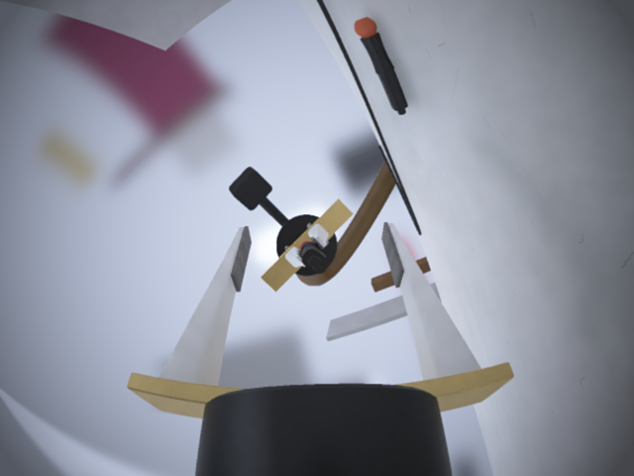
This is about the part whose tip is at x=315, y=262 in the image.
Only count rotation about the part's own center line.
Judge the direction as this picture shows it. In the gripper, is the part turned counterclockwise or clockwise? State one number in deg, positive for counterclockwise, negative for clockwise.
10
